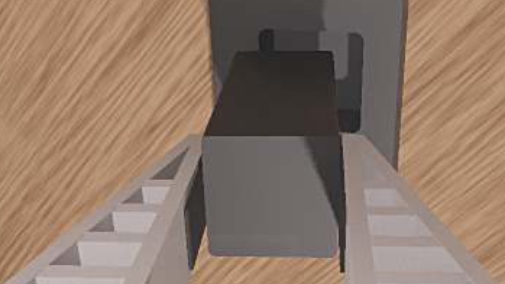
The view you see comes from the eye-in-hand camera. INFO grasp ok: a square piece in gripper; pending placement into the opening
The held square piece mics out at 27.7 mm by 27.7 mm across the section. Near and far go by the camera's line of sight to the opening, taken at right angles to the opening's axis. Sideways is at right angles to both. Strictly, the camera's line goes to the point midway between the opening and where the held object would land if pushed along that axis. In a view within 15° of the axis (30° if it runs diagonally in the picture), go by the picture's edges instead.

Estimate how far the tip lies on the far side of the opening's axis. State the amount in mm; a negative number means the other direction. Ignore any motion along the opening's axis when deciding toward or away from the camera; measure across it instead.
6.5
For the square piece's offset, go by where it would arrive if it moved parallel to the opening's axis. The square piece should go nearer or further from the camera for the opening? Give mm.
Nearer, 6.5 mm.
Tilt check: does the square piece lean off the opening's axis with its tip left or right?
Left
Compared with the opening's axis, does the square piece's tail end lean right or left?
Right
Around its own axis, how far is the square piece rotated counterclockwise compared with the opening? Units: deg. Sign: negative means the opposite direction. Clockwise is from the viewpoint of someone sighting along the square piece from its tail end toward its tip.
0
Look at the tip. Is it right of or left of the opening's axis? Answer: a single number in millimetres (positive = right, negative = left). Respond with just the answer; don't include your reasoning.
-4.0
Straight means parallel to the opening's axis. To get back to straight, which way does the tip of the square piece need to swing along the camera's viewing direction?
Toward the camera
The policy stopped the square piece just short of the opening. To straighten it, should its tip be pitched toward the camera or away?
Its tip should be pitched toward the camera.
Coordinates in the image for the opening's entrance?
(310, 82)
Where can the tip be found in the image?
(284, 98)
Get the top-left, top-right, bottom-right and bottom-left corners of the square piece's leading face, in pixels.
(234, 51), (333, 50), (331, 143), (238, 143)
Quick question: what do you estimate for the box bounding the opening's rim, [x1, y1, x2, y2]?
[258, 28, 364, 133]
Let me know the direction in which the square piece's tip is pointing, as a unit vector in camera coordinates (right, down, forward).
[0.07, -0.44, 0.89]
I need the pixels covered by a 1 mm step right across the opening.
3.5
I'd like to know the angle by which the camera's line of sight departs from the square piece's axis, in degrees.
18
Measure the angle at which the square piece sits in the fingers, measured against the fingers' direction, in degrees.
2
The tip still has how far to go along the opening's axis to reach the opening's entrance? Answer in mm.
4.5 mm
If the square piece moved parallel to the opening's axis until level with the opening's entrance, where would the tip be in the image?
(287, 93)
